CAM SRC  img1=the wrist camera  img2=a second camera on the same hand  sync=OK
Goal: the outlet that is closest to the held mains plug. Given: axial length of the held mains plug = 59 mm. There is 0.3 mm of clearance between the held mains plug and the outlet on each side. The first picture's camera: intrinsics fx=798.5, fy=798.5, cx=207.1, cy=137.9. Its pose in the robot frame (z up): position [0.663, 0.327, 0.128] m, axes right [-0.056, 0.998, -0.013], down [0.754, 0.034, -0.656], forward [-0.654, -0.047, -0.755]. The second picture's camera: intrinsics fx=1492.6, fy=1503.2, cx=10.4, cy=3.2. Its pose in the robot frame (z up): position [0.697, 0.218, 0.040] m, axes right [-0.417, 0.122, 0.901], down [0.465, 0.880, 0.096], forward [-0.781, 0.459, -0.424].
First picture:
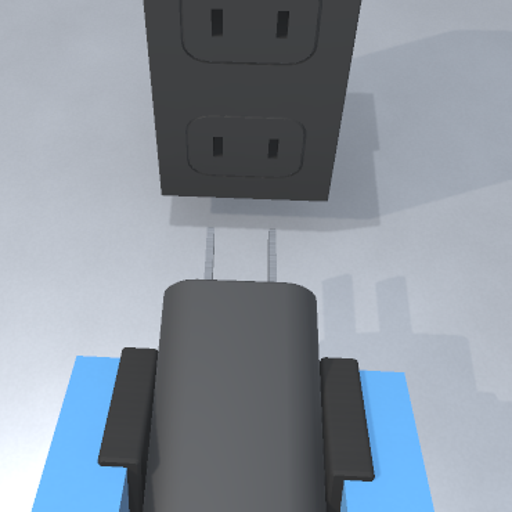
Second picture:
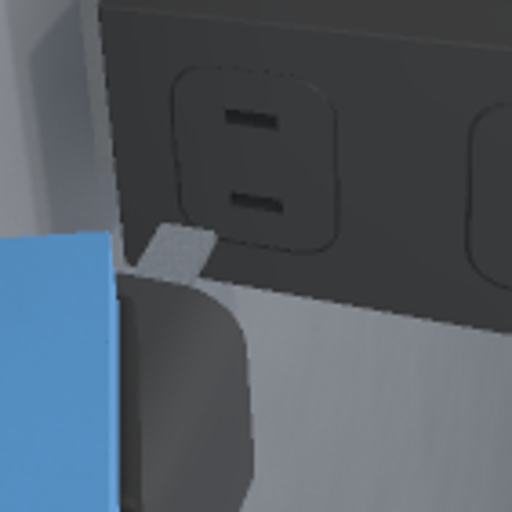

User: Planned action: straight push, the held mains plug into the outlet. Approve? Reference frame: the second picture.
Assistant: Yes. It's lined up and straight, so guide it straight in.
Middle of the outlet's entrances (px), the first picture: [245, 148]
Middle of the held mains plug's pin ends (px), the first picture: [241, 235]
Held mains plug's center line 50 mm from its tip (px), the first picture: [234, 484]
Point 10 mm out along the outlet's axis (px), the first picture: [244, 182]
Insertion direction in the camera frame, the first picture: [0.06, -0.75, 0.65]
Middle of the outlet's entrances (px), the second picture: [253, 161]
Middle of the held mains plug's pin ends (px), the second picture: [193, 275]
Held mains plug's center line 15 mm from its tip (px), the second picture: [147, 361]
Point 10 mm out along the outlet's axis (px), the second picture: [230, 206]
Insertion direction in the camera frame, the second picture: [0.42, -0.46, 0.78]
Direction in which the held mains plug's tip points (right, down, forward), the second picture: [0.42, -0.47, 0.78]
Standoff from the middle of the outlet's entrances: 24.0 mm
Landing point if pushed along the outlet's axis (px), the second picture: [254, 160]
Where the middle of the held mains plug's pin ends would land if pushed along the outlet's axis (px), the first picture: [244, 147]
